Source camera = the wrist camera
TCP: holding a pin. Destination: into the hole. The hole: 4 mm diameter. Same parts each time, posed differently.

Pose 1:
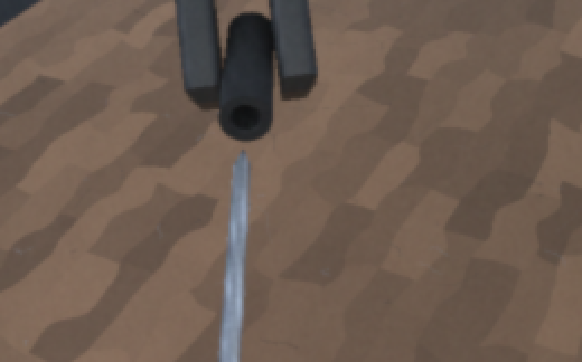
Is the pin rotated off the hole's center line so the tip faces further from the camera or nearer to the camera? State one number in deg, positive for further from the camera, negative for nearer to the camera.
0
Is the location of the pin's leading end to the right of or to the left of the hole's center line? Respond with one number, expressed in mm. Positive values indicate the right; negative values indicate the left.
0
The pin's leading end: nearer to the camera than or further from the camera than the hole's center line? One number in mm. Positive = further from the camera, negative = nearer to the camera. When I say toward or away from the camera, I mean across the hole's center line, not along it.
0
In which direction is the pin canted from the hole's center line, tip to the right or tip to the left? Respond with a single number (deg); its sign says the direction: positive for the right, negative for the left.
0
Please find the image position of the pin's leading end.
(243, 150)
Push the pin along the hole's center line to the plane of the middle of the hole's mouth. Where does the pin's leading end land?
(245, 119)
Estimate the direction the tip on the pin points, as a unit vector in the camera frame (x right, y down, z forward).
[0.03, -0.42, 0.91]

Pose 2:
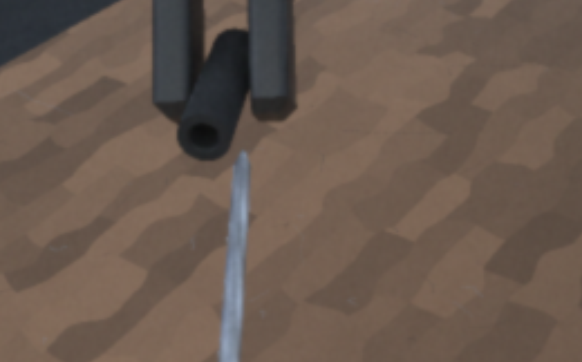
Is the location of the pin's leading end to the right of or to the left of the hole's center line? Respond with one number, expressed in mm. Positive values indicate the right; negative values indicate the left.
6
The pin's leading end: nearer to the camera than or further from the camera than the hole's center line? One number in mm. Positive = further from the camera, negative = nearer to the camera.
-2
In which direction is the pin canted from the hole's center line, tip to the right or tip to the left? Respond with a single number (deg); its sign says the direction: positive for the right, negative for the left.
-8
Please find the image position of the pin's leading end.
(243, 150)
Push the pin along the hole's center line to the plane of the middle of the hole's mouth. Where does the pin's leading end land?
(246, 141)
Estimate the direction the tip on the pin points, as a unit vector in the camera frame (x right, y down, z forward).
[0.03, -0.42, 0.91]

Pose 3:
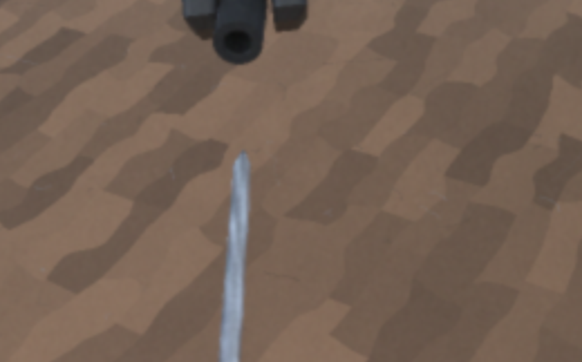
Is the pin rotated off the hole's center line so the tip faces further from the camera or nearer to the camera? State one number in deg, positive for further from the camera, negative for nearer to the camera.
1
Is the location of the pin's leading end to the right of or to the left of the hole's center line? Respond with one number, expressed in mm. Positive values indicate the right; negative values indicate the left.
3
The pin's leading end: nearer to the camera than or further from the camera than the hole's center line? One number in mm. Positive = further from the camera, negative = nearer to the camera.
3
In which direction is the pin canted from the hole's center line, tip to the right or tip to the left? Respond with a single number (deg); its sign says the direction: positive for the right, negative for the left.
-2
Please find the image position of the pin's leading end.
(243, 150)
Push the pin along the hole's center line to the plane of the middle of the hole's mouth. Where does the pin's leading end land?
(254, 60)
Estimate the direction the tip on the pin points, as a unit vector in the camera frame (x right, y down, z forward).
[0.03, -0.42, 0.91]

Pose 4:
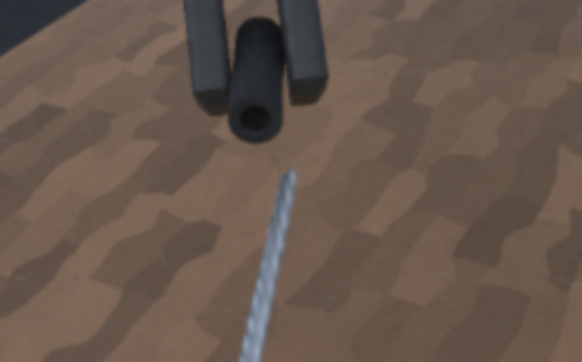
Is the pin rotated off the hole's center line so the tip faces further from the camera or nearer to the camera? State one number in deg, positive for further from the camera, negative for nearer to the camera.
1
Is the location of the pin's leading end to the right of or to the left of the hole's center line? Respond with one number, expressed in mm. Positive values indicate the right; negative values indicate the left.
5
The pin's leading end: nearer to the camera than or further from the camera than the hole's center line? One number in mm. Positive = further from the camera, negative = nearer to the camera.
4
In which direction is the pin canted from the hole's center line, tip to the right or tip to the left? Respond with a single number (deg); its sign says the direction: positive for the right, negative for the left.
7
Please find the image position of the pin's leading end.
(291, 167)
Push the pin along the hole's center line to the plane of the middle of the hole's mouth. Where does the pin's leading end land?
(291, 145)
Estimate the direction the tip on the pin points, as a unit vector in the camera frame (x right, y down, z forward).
[0.15, -0.37, 0.92]

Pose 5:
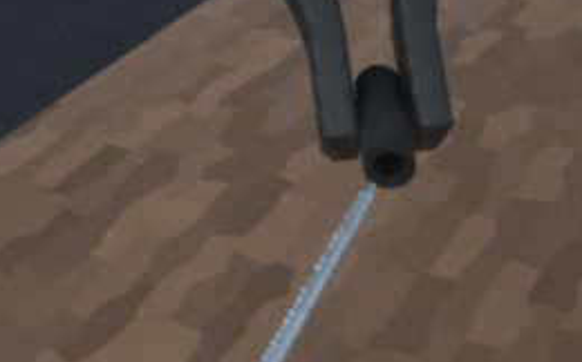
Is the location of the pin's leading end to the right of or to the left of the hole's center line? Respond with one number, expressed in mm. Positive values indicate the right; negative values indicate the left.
-2
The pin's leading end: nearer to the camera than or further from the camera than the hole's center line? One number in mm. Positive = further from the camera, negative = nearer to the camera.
-4
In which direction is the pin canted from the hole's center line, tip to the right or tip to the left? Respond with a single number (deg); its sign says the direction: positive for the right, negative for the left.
21
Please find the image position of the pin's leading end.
(374, 184)
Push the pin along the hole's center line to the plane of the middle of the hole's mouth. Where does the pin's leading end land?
(369, 141)
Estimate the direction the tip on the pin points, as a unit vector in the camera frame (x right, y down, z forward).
[0.40, -0.33, 0.86]

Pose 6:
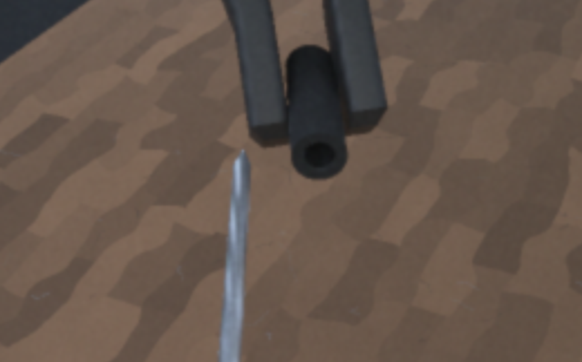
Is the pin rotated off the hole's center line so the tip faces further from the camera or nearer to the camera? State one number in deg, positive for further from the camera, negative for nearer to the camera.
-2
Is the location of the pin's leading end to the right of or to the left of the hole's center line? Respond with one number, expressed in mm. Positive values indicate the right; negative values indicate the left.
-10
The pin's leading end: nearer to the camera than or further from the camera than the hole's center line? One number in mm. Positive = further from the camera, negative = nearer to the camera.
-2
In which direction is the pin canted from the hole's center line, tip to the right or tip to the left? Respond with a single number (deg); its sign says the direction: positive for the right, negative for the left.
2
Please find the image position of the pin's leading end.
(243, 150)
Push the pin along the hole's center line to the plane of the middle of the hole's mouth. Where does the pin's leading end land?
(243, 150)
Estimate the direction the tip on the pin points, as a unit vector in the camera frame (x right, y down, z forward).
[0.03, -0.42, 0.91]

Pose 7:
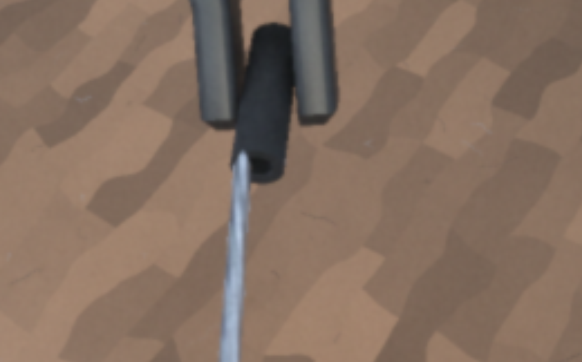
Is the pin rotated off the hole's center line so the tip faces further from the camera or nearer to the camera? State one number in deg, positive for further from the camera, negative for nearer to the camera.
18
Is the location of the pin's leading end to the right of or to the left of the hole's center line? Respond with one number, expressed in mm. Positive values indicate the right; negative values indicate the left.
-2
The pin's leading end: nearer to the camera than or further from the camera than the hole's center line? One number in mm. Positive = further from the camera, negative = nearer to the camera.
-6
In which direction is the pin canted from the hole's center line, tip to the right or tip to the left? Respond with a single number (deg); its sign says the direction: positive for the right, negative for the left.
-3
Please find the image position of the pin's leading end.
(243, 150)
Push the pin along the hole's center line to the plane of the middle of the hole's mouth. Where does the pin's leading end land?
(245, 137)
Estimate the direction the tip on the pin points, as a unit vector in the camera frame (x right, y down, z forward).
[0.03, -0.42, 0.91]

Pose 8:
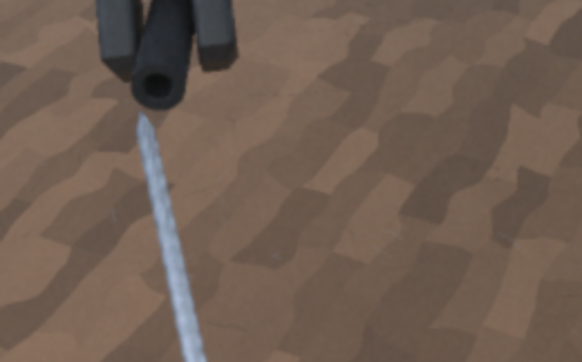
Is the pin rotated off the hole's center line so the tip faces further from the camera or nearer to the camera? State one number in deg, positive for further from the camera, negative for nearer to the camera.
-7
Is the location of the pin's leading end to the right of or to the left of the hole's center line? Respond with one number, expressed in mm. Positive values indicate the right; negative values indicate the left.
-1
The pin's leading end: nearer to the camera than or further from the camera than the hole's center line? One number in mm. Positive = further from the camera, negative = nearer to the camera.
-2
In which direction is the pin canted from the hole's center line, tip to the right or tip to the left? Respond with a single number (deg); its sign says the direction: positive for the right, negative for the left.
-17
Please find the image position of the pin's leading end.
(141, 112)
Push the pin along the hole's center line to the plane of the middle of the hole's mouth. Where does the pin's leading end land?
(150, 72)
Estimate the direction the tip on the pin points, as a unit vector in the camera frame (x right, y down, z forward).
[-0.23, -0.56, 0.80]
